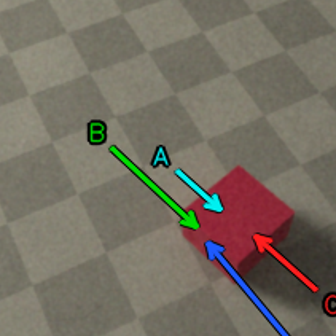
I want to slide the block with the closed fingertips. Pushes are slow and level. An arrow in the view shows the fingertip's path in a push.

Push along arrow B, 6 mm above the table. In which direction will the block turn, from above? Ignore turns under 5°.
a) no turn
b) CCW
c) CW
b
